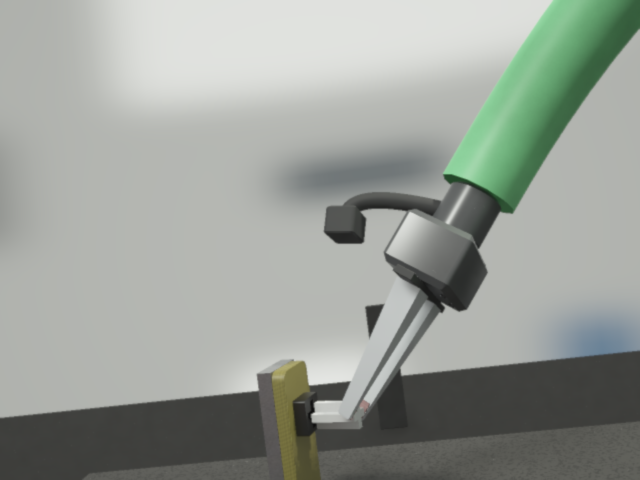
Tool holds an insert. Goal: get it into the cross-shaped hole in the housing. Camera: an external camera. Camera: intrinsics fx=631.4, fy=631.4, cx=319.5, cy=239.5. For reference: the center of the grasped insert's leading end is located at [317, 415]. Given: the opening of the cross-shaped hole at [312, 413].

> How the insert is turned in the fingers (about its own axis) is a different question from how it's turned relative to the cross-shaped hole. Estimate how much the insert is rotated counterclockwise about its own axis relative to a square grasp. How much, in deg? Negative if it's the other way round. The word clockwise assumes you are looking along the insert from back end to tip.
17
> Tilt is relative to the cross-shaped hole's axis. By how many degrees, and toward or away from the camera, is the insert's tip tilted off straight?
5 degrees, away from the camera.
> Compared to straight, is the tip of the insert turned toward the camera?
No
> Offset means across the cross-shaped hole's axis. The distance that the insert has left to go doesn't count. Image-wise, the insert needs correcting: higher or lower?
Higher
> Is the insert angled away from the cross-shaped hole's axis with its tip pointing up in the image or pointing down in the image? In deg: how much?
Up, 1 deg
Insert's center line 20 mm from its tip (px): [340, 414]
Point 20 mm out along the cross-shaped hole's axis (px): [337, 412]
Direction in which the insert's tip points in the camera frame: [-0.90, 0.13, 0.42]
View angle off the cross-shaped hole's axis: 69 deg
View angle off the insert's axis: 64 deg
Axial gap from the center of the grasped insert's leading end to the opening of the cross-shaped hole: 3 mm
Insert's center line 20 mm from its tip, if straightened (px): [341, 414]
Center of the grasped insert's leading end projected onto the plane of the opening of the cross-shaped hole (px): [314, 415]
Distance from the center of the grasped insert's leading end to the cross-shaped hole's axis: 3 mm
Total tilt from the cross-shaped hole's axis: 5 deg
